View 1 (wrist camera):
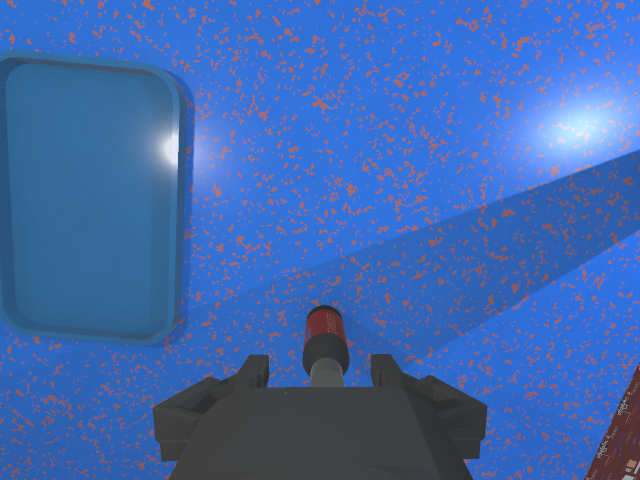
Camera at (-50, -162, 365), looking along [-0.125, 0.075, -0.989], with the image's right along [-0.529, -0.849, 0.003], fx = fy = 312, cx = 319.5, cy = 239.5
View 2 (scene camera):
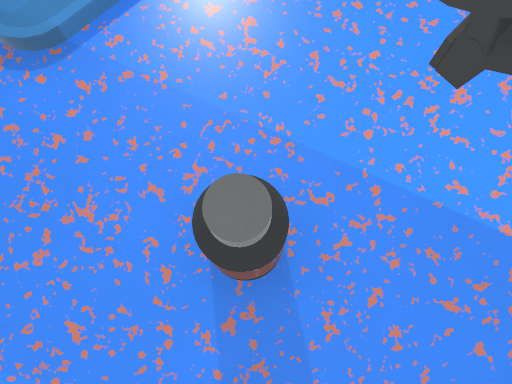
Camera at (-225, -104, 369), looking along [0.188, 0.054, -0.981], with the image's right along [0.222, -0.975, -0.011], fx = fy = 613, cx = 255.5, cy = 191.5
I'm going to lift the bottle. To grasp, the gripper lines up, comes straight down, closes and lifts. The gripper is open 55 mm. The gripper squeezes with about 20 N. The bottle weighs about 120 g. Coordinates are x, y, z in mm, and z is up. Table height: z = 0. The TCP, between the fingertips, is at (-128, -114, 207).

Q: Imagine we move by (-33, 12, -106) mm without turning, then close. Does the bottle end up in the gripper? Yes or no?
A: No

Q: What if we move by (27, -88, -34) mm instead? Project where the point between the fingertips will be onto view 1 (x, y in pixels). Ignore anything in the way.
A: (417, 230)

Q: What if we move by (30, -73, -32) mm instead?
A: (394, 239)
